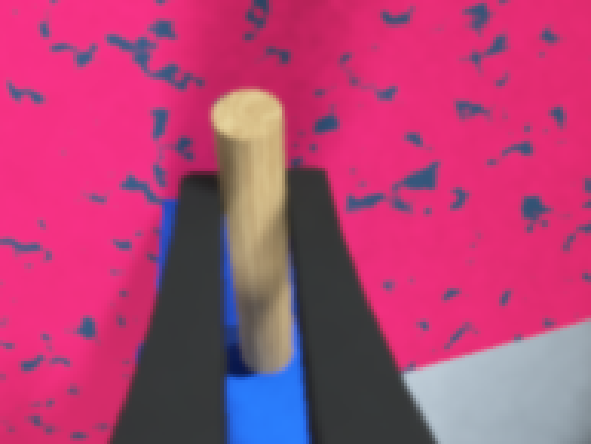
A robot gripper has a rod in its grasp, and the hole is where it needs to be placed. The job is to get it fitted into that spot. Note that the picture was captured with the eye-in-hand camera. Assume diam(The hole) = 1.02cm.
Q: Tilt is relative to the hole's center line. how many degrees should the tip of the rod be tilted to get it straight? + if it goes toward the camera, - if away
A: +17°

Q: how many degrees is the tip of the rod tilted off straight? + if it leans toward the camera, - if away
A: -17°

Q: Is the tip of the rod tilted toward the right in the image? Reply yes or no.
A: yes

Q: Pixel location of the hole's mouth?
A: (241, 359)

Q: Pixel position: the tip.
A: (267, 351)

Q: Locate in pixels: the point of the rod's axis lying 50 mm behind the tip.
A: (251, 171)

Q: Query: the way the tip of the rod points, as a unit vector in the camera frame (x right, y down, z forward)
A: [0.02, 0.64, 0.77]

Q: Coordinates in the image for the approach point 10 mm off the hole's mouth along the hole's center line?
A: (239, 318)

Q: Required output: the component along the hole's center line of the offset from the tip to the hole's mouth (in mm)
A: 2.7 mm

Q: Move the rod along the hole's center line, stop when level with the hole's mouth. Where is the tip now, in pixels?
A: (267, 362)
